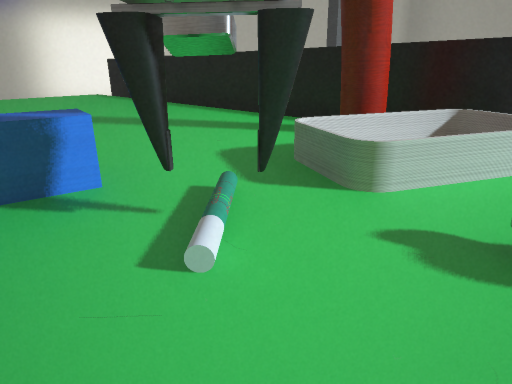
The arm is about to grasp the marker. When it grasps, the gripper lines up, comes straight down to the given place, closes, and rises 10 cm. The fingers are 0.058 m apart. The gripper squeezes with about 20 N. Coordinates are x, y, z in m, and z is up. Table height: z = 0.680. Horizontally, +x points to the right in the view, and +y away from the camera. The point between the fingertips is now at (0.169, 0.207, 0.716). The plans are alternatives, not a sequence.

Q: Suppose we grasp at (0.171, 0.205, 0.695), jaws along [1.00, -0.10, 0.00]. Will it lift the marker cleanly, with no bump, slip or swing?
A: No.

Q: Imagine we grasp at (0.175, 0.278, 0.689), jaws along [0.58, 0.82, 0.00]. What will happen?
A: It slips out as the fingers close.

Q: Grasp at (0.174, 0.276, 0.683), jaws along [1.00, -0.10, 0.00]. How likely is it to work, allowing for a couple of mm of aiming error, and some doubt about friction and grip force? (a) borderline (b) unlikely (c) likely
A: c

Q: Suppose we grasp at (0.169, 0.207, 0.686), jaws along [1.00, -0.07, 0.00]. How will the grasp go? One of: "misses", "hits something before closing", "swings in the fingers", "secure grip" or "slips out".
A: secure grip

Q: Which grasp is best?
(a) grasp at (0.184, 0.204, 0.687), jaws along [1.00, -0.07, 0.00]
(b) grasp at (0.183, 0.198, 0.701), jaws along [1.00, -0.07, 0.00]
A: (a)

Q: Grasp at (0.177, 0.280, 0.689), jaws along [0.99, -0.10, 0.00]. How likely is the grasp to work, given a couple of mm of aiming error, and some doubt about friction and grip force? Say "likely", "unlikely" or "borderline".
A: borderline
